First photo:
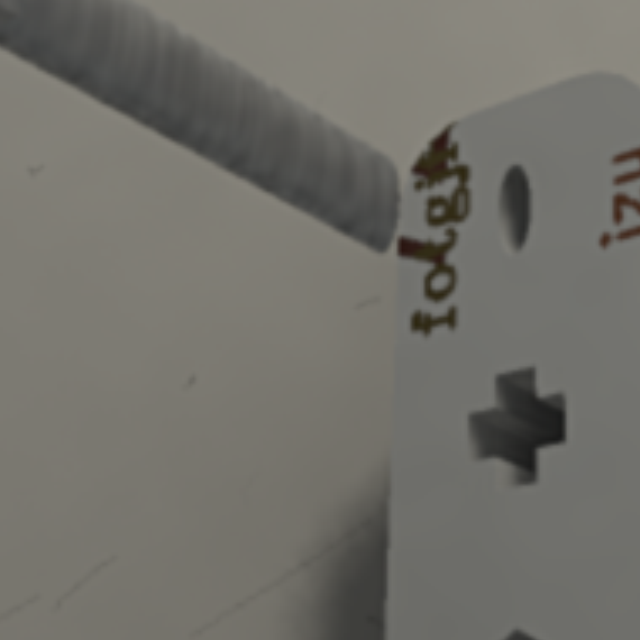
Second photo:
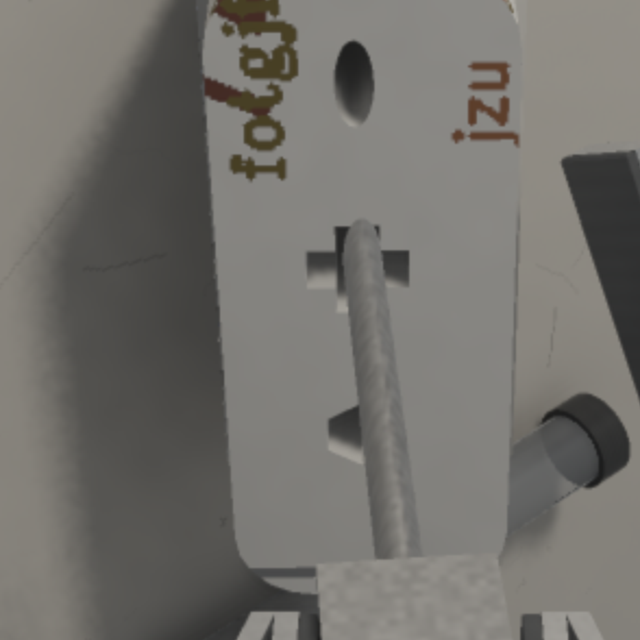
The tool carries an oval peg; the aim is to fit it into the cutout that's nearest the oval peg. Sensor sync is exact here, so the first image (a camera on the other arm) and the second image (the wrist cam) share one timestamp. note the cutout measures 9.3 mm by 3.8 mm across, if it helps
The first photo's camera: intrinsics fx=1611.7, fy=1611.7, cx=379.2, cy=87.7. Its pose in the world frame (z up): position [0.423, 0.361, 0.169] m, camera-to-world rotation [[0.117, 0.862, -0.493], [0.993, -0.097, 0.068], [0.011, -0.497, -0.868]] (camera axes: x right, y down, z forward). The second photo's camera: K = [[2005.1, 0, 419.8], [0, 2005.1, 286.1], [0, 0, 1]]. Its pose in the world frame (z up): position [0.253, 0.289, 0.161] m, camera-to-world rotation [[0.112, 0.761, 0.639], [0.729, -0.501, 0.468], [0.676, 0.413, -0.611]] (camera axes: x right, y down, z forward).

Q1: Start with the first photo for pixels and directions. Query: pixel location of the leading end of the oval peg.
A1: (385, 205)
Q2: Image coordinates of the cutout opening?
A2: (514, 209)
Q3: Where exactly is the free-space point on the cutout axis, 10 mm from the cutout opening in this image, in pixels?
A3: (448, 170)
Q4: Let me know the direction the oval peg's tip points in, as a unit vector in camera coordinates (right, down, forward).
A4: [0.60, 0.40, 0.70]
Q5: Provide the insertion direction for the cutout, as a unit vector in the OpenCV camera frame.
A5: [0.64, 0.40, 0.65]
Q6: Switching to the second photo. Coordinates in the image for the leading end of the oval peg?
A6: (362, 258)
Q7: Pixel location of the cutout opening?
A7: (354, 84)
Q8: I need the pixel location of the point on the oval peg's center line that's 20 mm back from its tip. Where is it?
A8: (379, 398)
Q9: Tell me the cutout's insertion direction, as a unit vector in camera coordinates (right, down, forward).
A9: [-0.03, -0.56, 0.83]
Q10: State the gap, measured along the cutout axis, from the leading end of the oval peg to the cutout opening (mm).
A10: 19.1
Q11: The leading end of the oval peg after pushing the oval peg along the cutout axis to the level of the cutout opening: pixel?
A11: (360, 150)
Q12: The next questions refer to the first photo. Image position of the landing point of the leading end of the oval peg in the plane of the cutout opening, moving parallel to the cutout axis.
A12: (519, 279)
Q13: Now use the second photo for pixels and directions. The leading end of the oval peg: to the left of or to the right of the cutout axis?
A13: right
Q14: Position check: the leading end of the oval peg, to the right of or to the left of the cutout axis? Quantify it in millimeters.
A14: 0.6 mm right
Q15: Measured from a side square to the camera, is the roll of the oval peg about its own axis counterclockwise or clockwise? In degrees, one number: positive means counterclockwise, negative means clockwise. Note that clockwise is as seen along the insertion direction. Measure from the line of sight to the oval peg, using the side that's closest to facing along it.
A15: -5
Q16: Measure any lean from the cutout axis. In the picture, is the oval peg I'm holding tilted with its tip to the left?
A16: Yes
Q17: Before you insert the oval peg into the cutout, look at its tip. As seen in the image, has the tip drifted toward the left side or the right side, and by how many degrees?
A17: The left side, 4 degrees
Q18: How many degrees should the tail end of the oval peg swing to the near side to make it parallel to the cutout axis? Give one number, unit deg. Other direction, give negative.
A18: 1
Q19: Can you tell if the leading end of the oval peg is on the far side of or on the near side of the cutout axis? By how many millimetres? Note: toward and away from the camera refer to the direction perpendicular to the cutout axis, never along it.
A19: 7.2 mm to the far side
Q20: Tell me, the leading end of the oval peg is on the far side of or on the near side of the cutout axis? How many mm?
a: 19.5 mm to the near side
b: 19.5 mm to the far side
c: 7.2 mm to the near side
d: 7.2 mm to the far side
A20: d
